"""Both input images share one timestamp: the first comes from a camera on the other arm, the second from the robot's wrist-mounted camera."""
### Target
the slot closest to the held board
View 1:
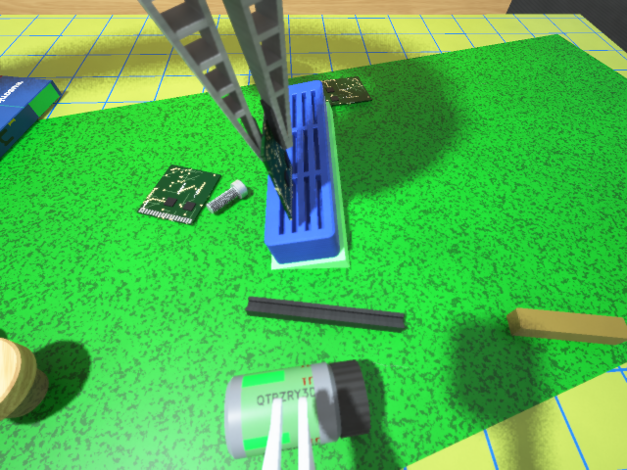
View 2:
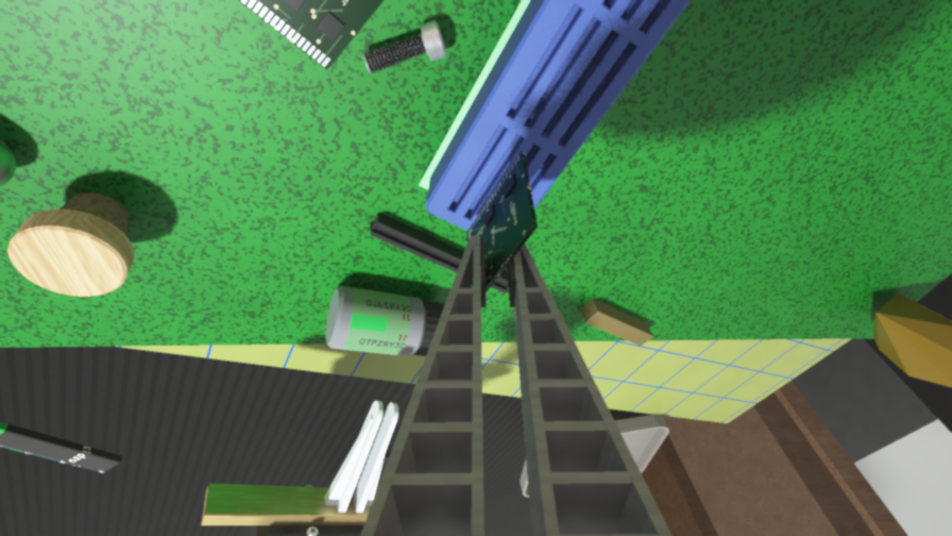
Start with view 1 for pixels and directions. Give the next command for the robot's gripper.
It's lined up and straight, so push it straight in.
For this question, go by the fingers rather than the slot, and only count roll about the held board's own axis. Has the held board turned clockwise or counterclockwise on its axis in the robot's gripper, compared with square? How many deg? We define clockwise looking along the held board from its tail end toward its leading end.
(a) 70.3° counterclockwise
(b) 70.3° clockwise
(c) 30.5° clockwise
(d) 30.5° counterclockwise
c
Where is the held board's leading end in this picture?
(290, 192)
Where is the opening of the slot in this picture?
(294, 203)
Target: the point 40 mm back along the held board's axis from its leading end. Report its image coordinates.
(269, 137)
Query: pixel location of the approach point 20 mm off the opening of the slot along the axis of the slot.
(285, 180)
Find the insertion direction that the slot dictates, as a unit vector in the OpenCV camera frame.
[0.18, 0.55, 0.82]
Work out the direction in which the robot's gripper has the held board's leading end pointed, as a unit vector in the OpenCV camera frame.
[0.18, 0.54, 0.82]
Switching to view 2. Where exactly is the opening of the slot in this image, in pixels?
(492, 180)
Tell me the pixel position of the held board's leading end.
(494, 194)
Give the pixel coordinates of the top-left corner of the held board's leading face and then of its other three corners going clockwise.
(520, 151), (524, 153), (470, 232), (467, 230)
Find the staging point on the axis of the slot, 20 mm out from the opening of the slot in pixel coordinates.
(494, 206)
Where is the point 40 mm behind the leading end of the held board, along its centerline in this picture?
(498, 258)
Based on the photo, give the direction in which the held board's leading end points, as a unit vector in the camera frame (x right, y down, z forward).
[0.00, -0.63, 0.78]
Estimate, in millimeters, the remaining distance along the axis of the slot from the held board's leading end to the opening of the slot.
10 mm
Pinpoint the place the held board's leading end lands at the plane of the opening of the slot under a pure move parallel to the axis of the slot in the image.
(493, 180)
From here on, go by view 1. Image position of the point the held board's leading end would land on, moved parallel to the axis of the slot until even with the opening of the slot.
(295, 203)
